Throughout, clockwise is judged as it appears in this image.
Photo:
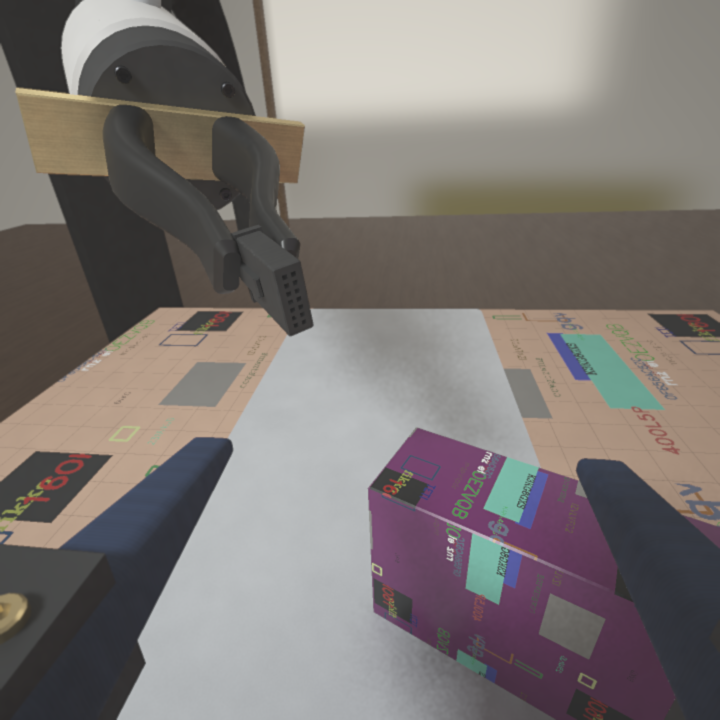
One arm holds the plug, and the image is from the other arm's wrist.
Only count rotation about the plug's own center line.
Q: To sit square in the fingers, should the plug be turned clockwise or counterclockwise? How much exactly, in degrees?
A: Clockwise, 16°
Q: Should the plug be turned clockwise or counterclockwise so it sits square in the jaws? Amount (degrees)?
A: Clockwise, 16°
